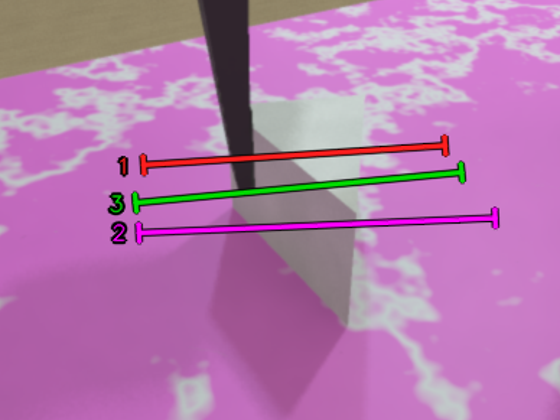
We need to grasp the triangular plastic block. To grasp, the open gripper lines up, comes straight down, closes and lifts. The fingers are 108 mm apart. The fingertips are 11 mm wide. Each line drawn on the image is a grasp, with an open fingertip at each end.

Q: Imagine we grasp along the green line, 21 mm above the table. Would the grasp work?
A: Yes
